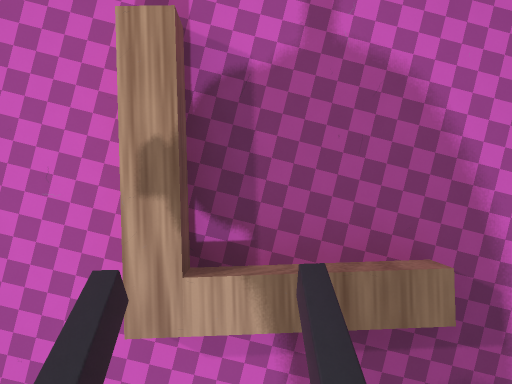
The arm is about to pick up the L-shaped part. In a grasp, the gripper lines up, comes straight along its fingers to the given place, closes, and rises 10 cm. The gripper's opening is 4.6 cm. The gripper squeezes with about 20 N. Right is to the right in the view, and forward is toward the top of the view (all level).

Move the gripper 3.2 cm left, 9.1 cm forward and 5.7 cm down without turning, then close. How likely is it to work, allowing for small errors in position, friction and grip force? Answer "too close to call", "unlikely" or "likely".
too close to call
